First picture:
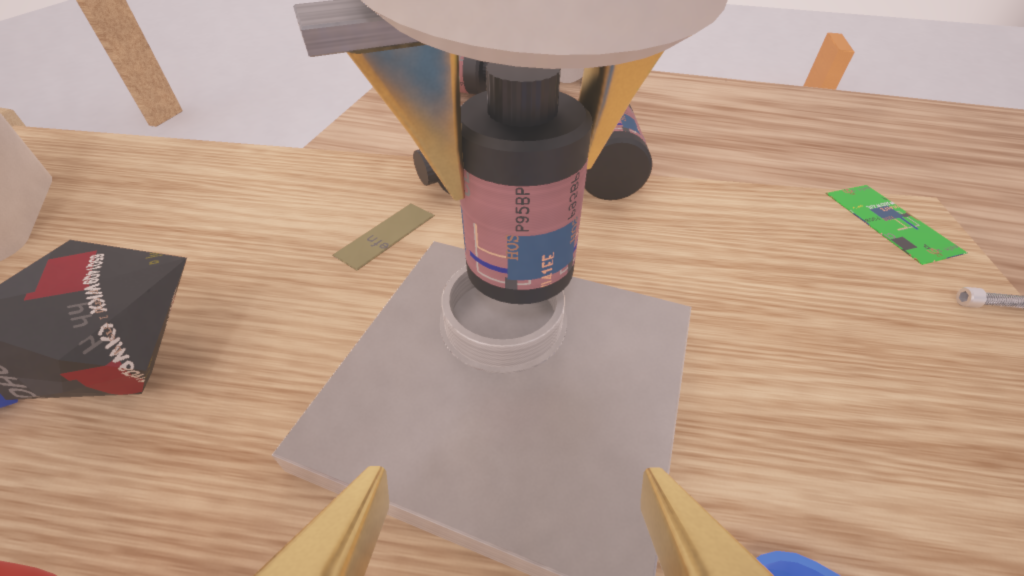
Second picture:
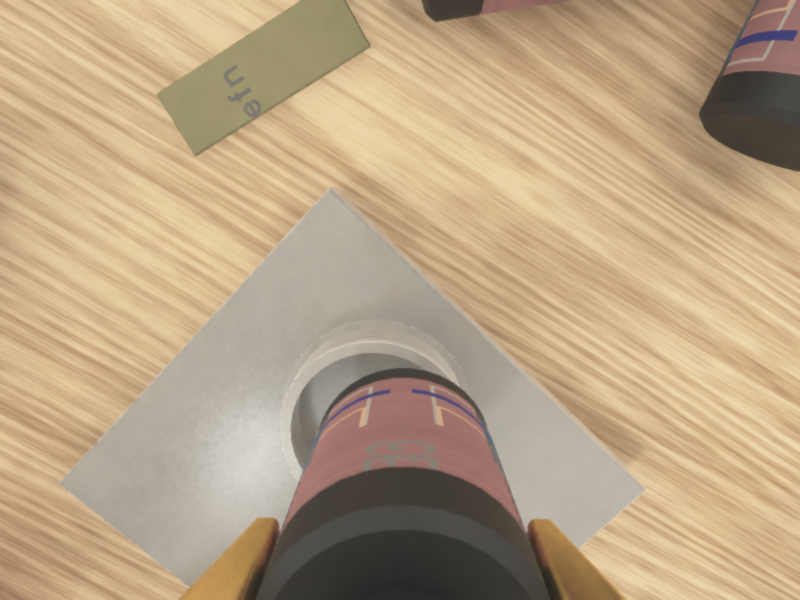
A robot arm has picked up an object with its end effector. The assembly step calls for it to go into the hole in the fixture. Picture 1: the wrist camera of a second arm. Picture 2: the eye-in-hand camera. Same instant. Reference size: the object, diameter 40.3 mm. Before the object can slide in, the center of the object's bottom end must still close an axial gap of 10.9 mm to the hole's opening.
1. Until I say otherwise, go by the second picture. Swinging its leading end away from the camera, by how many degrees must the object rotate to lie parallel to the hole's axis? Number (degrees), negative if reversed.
-1
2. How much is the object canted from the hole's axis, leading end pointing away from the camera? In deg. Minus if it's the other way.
+1
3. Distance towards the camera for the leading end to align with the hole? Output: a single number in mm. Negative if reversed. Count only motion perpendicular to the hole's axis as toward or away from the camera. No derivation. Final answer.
-1.6
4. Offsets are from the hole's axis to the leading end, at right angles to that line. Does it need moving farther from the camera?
Yes.
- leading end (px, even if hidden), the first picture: [520, 269]
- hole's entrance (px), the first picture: [503, 296]
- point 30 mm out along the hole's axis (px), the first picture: [502, 237]
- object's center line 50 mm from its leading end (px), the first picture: [522, 148]
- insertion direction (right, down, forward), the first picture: [-0.01, 0.70, 0.72]
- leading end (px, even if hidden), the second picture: [403, 448]
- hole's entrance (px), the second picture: [373, 433]
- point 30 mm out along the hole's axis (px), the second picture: [366, 496]
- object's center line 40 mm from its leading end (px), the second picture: [403, 554]
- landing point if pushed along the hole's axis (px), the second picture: [403, 428]
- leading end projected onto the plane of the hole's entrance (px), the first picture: [519, 289]
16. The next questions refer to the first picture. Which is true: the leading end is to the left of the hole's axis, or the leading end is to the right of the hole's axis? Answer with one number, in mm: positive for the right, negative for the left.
+6.4
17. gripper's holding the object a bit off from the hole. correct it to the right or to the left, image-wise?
to the left
